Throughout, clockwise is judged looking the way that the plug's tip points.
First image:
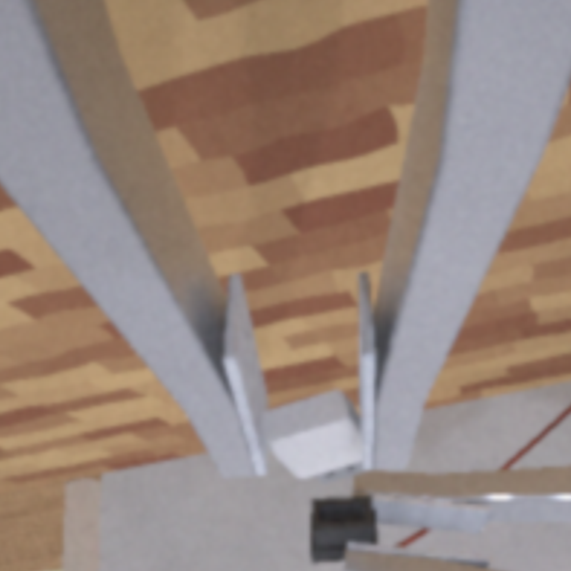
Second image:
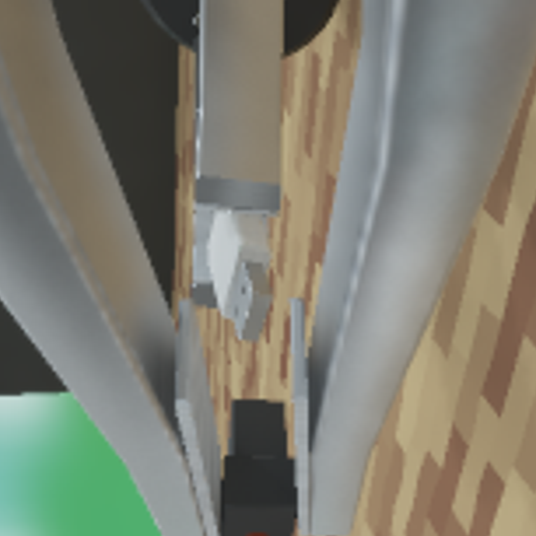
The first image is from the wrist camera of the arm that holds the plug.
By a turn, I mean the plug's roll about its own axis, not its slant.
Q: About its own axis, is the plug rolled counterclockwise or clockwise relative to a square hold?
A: Counterclockwise

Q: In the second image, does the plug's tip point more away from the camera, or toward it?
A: Toward

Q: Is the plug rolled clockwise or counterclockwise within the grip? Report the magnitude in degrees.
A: Counterclockwise, 12°
